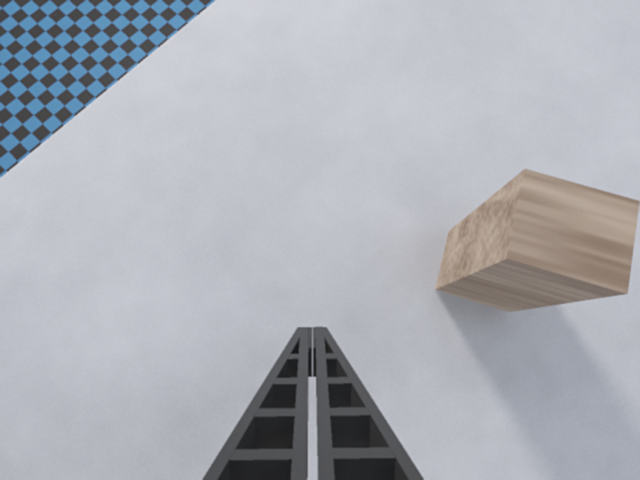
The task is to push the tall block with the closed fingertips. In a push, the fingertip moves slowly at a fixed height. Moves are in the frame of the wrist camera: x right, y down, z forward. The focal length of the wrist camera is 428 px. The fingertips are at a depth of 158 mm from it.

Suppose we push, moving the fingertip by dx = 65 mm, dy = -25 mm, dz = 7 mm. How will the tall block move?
It slides along with almost no turn.
